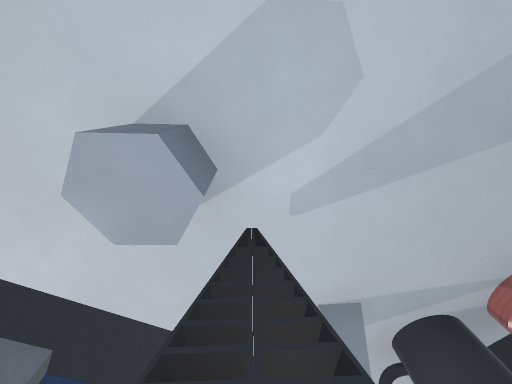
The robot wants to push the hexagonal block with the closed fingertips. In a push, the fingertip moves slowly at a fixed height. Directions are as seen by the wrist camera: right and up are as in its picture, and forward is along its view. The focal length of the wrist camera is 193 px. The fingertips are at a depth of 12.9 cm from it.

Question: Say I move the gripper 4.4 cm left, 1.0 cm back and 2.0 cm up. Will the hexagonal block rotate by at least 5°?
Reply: Yes.

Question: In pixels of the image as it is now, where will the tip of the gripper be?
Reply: [179, 209]

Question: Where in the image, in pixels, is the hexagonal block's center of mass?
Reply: [153, 180]

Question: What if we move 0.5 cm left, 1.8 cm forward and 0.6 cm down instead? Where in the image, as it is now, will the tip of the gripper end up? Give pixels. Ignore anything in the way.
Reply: [245, 239]

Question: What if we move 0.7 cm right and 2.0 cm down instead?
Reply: [262, 268]
